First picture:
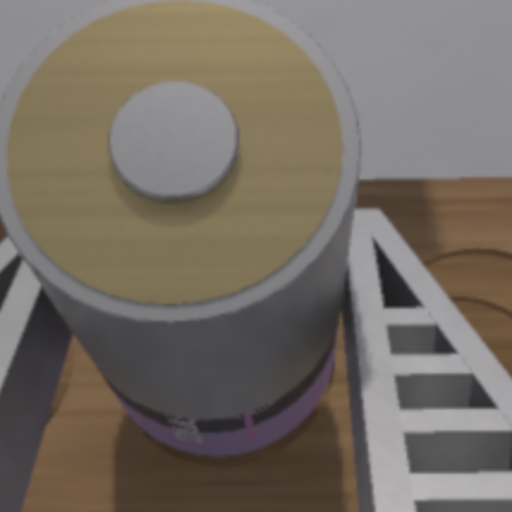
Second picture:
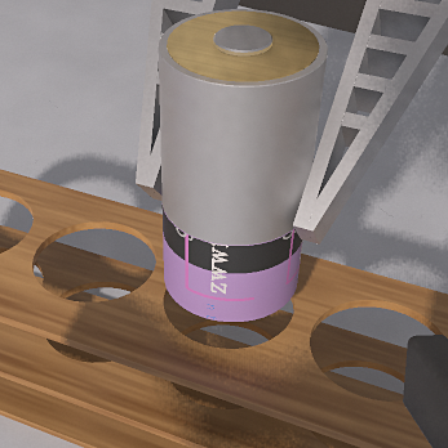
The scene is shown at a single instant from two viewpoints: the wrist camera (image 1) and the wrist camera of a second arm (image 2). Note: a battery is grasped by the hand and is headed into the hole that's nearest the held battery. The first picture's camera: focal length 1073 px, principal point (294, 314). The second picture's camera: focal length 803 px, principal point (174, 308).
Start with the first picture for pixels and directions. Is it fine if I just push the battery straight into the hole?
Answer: Yes. It's lined up and straight, so slide it straight in.
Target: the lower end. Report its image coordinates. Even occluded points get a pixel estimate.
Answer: (220, 341)
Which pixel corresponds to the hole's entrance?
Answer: (223, 355)
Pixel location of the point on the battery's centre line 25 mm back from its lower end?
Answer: (206, 282)
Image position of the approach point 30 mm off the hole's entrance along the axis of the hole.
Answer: (208, 289)
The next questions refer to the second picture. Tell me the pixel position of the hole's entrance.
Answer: (228, 301)
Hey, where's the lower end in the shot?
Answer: (230, 276)
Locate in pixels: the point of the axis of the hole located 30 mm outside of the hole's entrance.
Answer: (233, 206)
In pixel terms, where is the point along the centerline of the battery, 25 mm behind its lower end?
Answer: (234, 194)
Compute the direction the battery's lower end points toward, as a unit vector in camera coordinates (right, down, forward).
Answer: [0.01, 0.72, 0.70]
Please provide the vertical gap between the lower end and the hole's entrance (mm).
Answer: 8.3
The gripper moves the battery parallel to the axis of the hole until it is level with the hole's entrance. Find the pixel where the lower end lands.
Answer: (229, 300)
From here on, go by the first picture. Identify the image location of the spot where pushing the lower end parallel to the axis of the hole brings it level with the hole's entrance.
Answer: (223, 357)
